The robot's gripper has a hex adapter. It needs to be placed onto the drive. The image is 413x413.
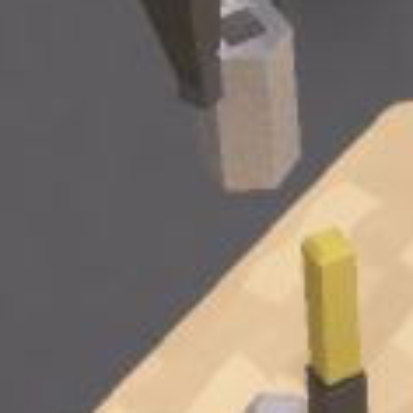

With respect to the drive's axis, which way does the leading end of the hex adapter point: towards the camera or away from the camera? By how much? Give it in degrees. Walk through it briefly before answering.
If it were straight, the hex adapter would be seen about 45° from end-on
It's seen about 45° from end-on
Its top leans 45 - 45 = 0°
Answer: 0 deg

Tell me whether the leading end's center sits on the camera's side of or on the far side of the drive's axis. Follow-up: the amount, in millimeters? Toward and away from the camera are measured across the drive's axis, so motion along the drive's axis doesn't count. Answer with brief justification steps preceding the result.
Leading end at (250,159), drive at (327,240)
Gap along the axis ≈ 4.2 mm
Pushed straight on, it lands at (251,172)
Its miss has a component of 74.0 px away from the camera
Scale that way ≈ 3.12 px/mm
Offset = 74.0 / 3.12 = 23.7 mm
Answer: far side, 23.7 mm

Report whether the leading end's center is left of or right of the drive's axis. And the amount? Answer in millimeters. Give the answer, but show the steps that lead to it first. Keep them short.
Leading end at (250,159), drive at (327,240)
Gap along the axis ≈ 4.2 mm
Pushed straight on, it lands at (251,172)
Its miss has a component of 70.4 px left
Scale that way ≈ 4.35 px/mm
Offset = 70.4 / 4.35 = 16.2 mm
Answer: left, 16.2 mm

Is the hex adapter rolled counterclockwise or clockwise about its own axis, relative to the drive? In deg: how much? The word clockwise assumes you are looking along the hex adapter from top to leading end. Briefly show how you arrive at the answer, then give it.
Across its leading end, its midline runs from (212,176) to (287,142)
Matched to the drive, that would run from (211,175) to (288,143)
So it's rolled about 2° counterclockwise
Answer: counterclockwise, 2 deg
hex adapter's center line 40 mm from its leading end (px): (238,32)
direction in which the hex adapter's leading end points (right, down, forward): [-0.02, 0.69, 0.72]
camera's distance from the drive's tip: 57.1 cm
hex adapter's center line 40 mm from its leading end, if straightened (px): (238,32)
